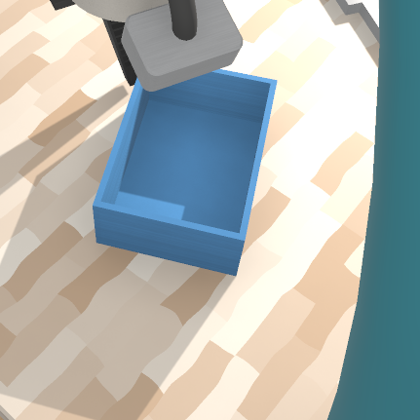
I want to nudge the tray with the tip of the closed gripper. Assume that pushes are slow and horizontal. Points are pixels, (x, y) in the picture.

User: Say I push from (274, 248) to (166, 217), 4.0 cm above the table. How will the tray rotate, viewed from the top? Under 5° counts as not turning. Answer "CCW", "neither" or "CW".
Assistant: CW

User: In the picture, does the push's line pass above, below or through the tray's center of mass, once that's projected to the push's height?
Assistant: Below it

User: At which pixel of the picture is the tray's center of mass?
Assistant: (188, 165)

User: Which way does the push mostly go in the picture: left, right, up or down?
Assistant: left
